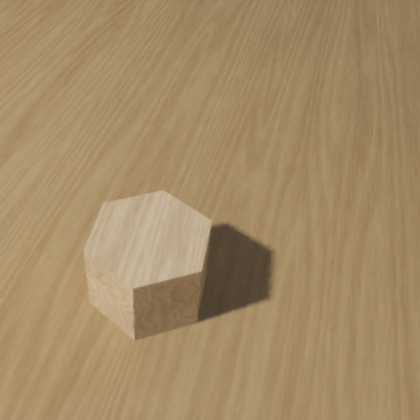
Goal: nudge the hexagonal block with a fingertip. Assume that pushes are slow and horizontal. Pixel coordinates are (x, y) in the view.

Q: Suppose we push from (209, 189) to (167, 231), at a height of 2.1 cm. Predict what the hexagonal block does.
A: It slides along with almost no turn.
